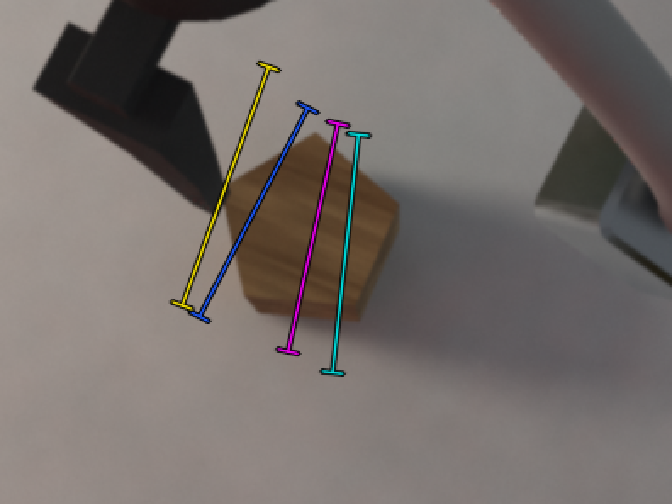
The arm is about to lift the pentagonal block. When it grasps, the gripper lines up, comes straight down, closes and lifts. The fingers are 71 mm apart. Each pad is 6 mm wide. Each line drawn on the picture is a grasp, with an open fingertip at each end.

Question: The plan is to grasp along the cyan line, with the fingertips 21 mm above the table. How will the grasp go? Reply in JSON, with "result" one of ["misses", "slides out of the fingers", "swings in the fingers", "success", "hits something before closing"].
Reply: {"result": "success"}
